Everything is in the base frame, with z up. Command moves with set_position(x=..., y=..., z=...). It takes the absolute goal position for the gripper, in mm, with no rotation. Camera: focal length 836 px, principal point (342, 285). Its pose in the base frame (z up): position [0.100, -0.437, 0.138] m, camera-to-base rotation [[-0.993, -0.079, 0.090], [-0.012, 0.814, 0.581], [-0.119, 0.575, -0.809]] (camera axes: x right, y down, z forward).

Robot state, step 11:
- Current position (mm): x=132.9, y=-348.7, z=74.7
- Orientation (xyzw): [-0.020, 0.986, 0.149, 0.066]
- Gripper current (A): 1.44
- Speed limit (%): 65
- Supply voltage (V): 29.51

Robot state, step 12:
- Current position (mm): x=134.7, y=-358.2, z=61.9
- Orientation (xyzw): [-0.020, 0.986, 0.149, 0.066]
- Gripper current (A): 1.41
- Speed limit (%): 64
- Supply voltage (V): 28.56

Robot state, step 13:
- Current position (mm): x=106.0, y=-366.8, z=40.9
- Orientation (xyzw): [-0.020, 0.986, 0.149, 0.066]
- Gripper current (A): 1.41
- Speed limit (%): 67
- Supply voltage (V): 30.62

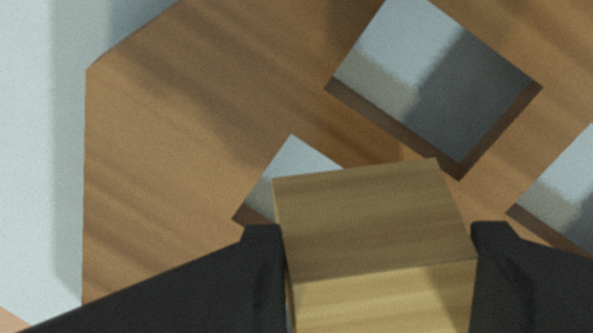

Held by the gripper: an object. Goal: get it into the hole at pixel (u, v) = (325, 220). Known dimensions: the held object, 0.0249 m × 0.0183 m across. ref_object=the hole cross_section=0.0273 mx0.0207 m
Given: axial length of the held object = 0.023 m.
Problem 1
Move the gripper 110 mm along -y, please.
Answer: set_position(x=106.0, y=-476.8, z=40.9)

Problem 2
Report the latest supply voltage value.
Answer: 30.62 V

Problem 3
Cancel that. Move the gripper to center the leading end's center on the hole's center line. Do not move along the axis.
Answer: set_position(x=112.2, y=-357.9, z=40.9)
